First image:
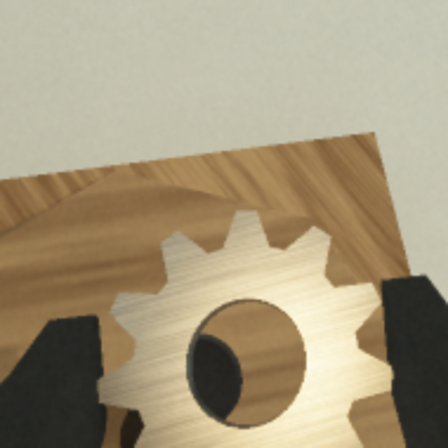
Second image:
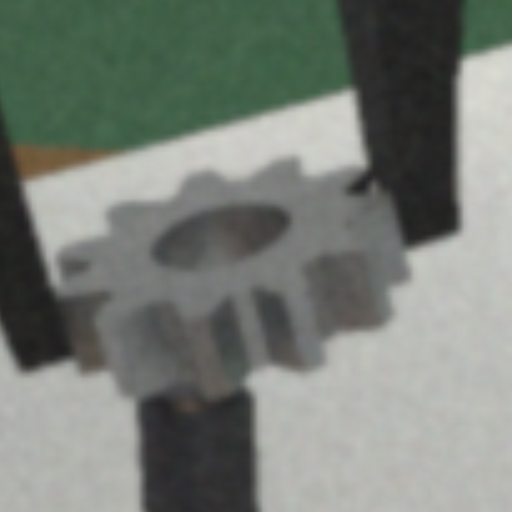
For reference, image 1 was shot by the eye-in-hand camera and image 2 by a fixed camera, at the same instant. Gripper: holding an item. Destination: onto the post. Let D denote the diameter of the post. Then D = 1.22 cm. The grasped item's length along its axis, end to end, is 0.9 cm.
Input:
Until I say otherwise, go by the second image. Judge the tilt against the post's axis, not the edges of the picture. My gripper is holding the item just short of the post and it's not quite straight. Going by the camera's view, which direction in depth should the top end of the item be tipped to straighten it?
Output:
Away from the camera
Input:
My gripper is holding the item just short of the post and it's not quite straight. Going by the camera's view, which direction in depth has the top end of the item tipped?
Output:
Toward the camera
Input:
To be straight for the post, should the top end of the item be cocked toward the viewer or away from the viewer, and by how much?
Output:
Away from the viewer, 14°
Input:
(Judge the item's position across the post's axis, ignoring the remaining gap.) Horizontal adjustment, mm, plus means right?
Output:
-5.3 mm
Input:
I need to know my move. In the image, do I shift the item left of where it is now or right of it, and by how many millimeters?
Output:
Left of it, 5.3 mm
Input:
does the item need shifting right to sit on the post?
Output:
no
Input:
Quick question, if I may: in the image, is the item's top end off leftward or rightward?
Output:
It is off 12° leftward.
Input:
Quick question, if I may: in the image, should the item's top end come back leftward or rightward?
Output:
It should come back 12° rightward.
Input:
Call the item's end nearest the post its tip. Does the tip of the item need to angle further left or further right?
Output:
Further left
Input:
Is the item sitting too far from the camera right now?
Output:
Yes
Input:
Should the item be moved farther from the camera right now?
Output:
No
